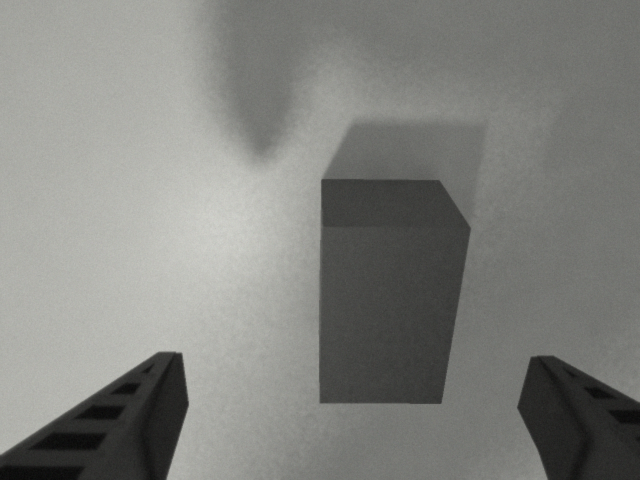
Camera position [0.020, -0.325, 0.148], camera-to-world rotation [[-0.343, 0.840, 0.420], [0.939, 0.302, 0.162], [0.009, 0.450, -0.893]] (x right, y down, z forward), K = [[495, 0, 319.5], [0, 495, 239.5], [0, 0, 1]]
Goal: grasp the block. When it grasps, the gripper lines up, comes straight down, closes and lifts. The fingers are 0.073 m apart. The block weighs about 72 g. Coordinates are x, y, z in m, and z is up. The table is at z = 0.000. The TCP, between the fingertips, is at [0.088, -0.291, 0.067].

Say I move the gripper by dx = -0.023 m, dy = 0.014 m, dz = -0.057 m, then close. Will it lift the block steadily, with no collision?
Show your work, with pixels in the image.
Open fingertips: [291, 202] and [530, 206]
Their height above the table: 0.009 m
Way in: clear.
The fingers overlap it by 0.026 m from their tips.
Width at the pads: 0.038 m
Once gripped, the pads press on it head-on.
Weight: about 72 g
Center of mass: [380, 289], 0.027 m horizontally from the middle of where it's gripped
The pads can hold that.
Answer: Yes

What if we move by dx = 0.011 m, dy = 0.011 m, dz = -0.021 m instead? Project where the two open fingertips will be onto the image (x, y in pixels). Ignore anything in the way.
[235, 364] and [507, 367]

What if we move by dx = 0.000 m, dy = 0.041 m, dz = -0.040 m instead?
[350, 320] and [590, 322]

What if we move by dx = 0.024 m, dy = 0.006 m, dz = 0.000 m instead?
[187, 459] and [492, 461]

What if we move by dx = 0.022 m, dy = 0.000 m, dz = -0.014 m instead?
[179, 402] and [460, 404]
